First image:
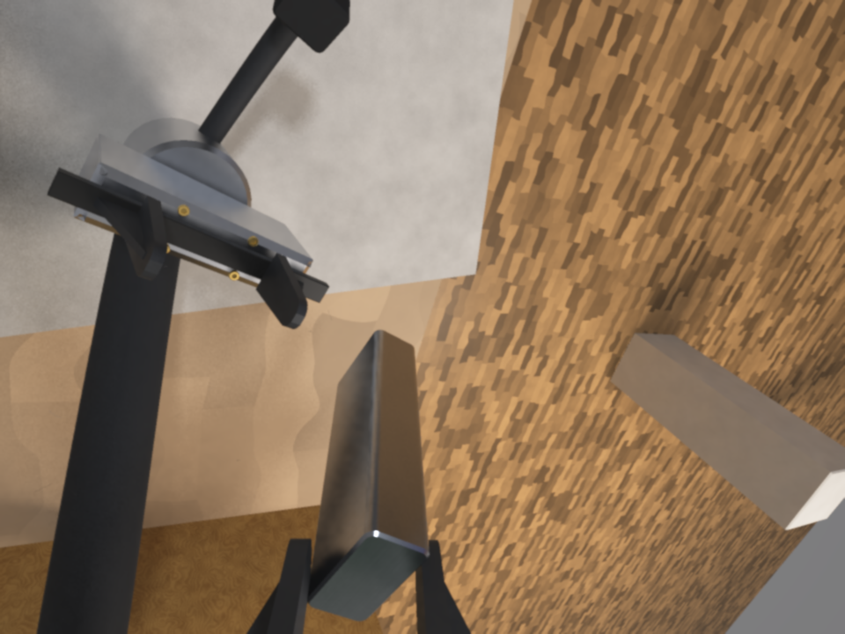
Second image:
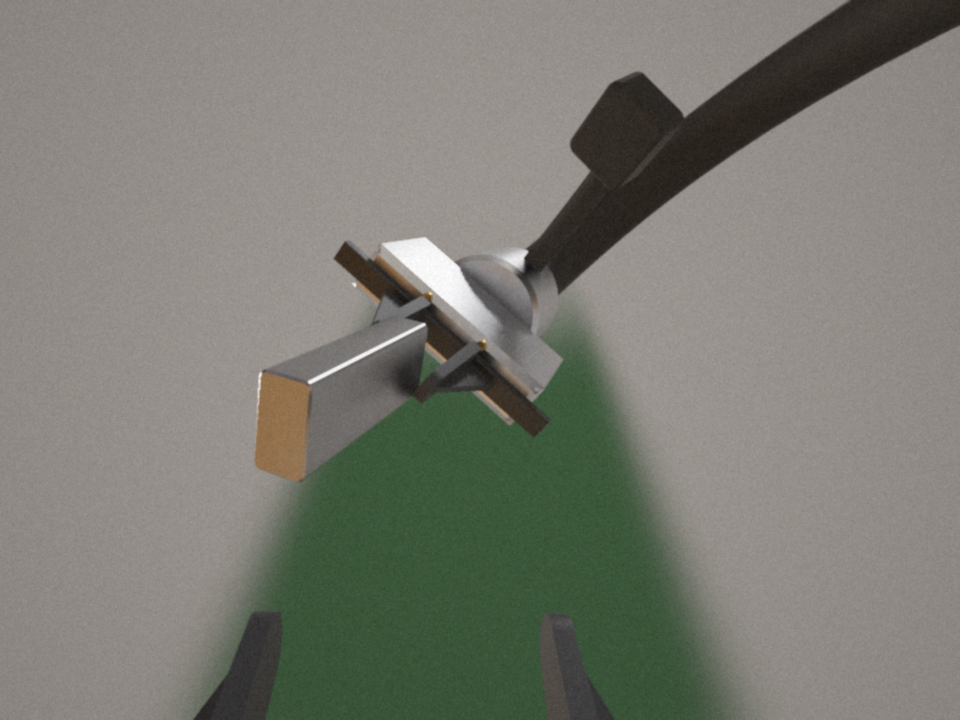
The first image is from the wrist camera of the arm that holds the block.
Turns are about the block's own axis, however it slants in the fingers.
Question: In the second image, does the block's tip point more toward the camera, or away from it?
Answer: toward
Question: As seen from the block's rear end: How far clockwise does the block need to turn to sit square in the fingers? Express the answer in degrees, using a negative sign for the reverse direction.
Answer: -28.2
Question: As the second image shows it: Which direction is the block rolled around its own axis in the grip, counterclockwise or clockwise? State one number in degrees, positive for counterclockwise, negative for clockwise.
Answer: 28.2
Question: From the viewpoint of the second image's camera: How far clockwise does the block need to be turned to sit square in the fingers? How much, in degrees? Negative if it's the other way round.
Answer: 28.2
